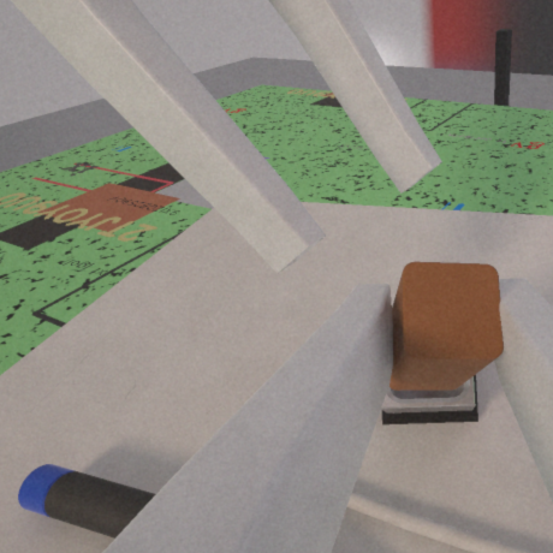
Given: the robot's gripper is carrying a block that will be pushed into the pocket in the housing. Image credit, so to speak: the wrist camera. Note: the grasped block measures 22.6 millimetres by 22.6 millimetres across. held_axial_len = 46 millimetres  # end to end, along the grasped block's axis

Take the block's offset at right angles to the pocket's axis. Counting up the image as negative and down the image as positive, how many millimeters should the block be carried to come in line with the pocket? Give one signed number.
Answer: -2 mm
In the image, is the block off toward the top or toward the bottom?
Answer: Bottom
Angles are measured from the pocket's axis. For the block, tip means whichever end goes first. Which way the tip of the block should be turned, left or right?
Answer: It should be turned to the right.
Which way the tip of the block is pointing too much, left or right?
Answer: It points too much to the left.
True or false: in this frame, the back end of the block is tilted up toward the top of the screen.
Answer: True
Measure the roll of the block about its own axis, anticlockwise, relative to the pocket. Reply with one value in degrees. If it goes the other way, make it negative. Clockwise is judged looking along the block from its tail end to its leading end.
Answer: 0
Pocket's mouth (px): (426, 359)
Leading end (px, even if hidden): (423, 353)
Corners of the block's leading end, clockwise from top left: (388, 318), (456, 319), (460, 388), (388, 389)
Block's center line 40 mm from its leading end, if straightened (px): (416, 321)
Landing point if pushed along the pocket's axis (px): (426, 364)
